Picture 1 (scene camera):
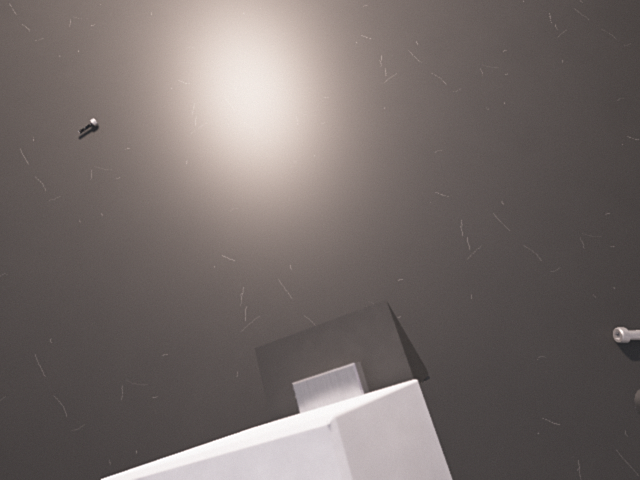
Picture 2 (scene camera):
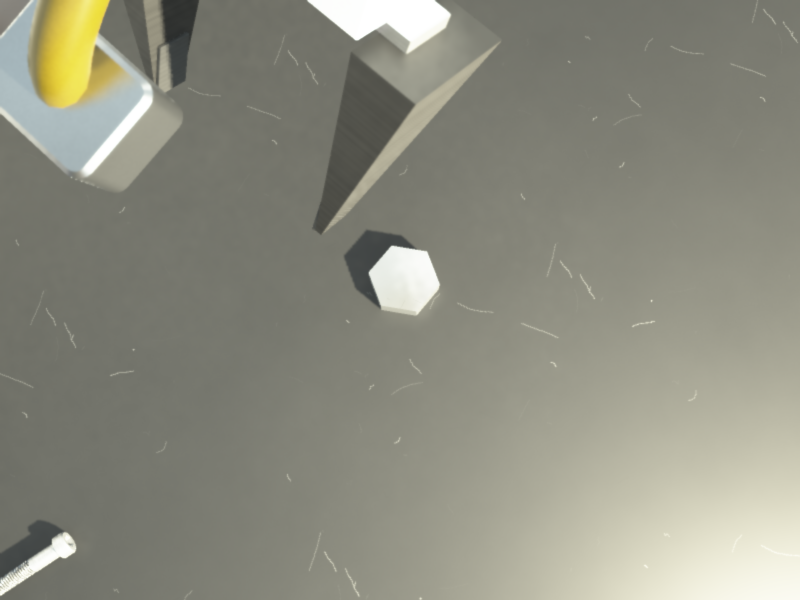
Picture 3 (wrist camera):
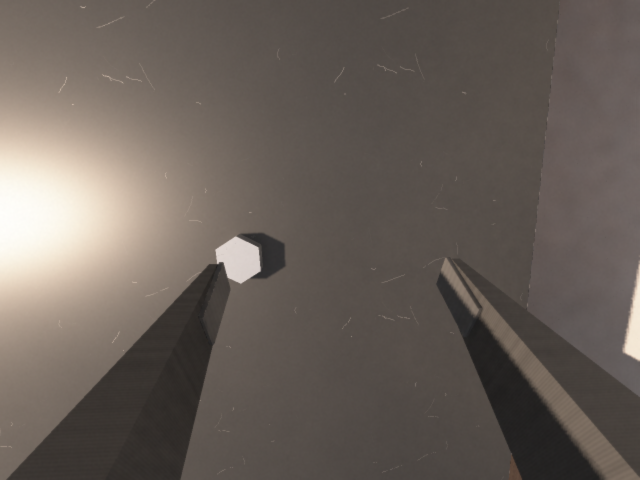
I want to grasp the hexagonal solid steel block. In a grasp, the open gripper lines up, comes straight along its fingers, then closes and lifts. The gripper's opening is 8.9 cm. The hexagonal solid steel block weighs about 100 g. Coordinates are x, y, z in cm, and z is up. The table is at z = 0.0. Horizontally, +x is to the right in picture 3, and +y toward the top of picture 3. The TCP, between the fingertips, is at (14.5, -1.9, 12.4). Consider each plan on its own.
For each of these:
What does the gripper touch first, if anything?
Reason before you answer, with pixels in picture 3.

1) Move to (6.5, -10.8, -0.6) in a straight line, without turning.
Path of the gripper's tip: (335, 273) to (234, 321)
Height above the table: 12.4 cm to -0.6 cm
After 16.6 cm, a finger hits the table at (288, 324).
Answer: The table

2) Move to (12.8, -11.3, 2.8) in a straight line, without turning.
Path of the gripper's tip: (335, 273) to (302, 346)
Height above the table: 12.4 cm to 2.8 cm
Nothing is in the way.
Answer: Nothing

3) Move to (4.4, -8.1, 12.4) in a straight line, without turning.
Path of the gripper's tip: (335, 273) to (107, 408)
Height above the table: 12.4 cm to 12.4 cm
Nothing is in the way.
Answer: Nothing

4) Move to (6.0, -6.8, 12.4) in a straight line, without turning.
Path of the gripper's tip: (335, 273) to (140, 380)
Height above the table: 12.4 cm to 12.4 cm
Nothing is in the way.
Answer: Nothing
